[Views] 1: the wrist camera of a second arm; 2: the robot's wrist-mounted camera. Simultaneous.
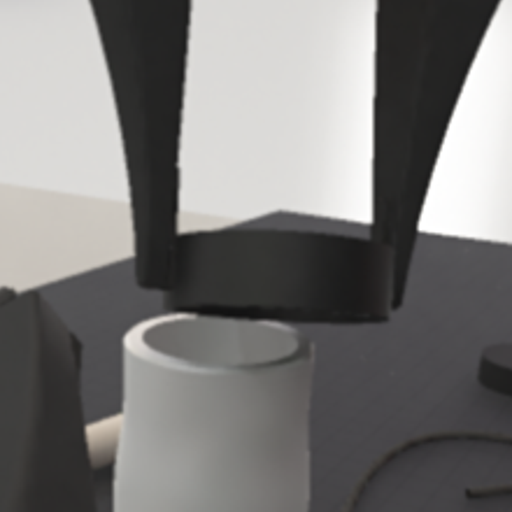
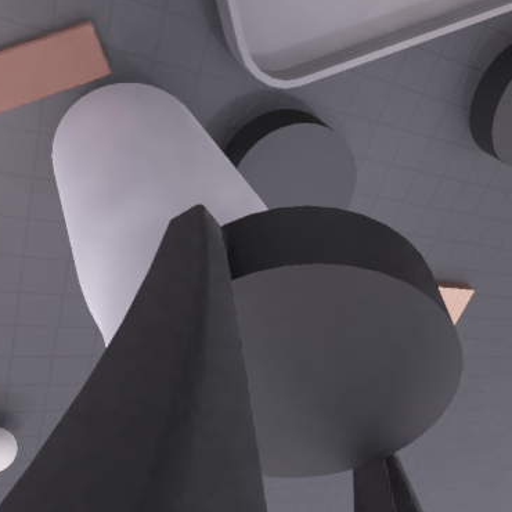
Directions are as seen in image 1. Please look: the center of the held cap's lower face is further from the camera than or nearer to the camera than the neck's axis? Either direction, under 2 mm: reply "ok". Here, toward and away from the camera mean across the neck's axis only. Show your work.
Image 1: leading end at (275,315), neck at (219,339)
Image 2: leading end at (298,326), neck at (232,360)
Let g be the gap along the axis, d the offset away from image 1's camera, and s the offset to the right in image 1
s ≈ 12.8 mm
In image 1 it looks 6.0 mm out along the axis: 0.95 g + 0.3 d - 0.01 s = 6.0
In image 2 it looks 13.8 mm across the axis (right is positive): -0.99 d + 0.17 s = 13.8
Solving: g = 10.2 mm, d = -11.7 mm
Answer: Nearer
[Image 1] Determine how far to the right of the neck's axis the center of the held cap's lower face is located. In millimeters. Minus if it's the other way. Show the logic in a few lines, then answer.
Leading end at (275,315), neck at (219,339)
Gap along the axis ≈ 10.1 mm
Pushed straight on, it lands at (272,357)
Its miss has a component of 53.3 px to the right
Scale that way ≈ 4.15 px/mm
Offset = 53.3 / 4.15 = 12.8 mm
Answer: 12.8
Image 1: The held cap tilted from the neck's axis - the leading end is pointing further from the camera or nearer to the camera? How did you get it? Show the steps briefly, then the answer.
If it were straight, the held cap would be seen about 74° from end-on
It's seen about 94° from end-on
Its back end leans 94 - 74 = 20° further from the camera, so its leading end points nearer to the camera
Answer: Nearer
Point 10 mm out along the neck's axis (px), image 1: (221,299)
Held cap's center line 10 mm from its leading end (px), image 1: (278,271)
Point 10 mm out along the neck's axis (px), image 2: (248,393)
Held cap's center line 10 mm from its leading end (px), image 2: (303,365)
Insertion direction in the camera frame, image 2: [-0.39, -0.57, 0.72]
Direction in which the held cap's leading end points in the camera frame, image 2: [-0.07, -0.65, 0.76]
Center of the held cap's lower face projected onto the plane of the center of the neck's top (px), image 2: (278,296)
